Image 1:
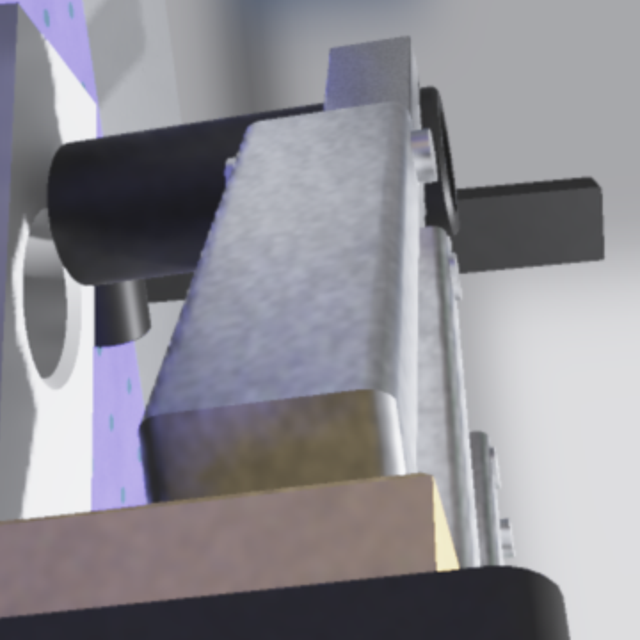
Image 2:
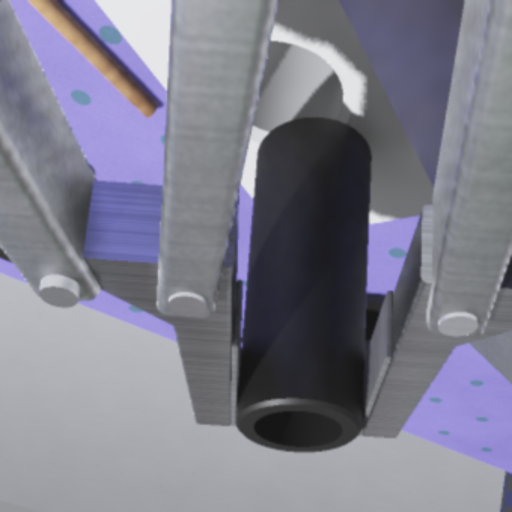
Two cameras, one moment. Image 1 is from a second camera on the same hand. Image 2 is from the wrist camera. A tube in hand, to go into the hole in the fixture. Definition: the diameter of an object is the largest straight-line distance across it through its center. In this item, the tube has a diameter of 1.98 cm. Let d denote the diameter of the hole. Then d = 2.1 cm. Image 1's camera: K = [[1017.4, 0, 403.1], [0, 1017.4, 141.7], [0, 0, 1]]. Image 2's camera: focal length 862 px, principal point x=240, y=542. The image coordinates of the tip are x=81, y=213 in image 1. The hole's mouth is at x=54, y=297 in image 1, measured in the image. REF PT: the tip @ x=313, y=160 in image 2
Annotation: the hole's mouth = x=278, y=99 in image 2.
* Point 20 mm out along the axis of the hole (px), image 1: x=203, y=283
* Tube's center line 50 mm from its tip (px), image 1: x=444, y=160
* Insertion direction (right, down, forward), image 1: [-1.00, 0.09, -0.03]
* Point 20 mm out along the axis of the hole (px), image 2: x=256, y=205
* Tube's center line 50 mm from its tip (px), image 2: x=298, y=426
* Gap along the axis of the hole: 4.0 mm
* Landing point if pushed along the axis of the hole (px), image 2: x=317, y=140
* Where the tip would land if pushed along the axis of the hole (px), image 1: x=51, y=216
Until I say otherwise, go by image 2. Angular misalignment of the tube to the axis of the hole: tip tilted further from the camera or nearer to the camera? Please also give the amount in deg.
Further, 4 deg
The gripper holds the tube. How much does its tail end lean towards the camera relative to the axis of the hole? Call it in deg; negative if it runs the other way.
4
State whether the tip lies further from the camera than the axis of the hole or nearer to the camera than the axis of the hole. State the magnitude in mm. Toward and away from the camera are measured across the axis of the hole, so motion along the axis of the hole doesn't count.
Further, 7.7 mm
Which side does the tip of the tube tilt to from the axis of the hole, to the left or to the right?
Left
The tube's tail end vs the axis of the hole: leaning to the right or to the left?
Right
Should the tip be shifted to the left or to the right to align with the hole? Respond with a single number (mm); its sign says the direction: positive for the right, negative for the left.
-7.8
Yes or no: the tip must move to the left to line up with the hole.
Yes
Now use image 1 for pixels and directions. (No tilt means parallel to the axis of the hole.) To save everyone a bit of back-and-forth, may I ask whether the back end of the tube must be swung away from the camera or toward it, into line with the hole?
Away
